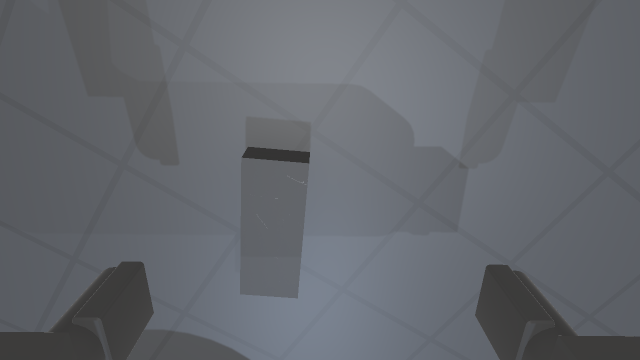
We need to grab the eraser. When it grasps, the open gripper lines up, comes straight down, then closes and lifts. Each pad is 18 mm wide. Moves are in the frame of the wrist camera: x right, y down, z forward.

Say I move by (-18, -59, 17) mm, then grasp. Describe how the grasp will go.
The fingers miss it, and close on air.

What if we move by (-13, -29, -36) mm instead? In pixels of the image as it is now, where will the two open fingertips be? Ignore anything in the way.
(12, 202) and (493, 207)
